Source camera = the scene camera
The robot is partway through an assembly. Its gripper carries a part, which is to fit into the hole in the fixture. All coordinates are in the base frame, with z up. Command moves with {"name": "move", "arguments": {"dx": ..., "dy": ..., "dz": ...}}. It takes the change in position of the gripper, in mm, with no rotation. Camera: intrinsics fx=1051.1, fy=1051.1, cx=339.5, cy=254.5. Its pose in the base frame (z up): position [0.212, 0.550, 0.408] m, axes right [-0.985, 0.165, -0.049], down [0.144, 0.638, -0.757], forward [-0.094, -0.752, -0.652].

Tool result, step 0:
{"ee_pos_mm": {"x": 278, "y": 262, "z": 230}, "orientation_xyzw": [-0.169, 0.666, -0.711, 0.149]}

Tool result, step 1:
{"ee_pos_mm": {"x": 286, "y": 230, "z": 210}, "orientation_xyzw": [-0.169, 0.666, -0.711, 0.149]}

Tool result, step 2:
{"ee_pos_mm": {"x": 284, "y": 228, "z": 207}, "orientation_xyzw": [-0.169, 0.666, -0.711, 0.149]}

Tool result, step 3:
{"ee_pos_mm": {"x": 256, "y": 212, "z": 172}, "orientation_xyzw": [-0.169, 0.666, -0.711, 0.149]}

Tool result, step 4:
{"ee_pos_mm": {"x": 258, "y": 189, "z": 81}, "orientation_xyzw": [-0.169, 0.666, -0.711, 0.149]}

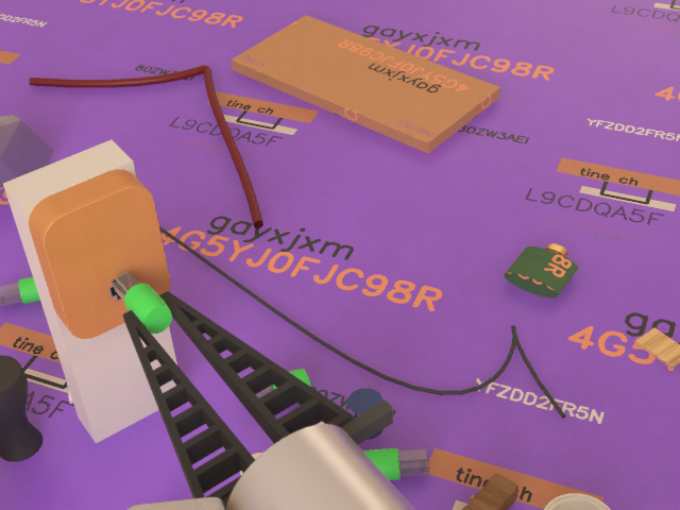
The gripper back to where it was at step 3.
{"name": "move", "arguments": {"dx": -2, "dy": 23, "dz": 91}}
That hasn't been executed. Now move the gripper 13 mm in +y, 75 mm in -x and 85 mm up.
{"name": "move", "arguments": {"dx": -75, "dy": 13, "dz": 85}}
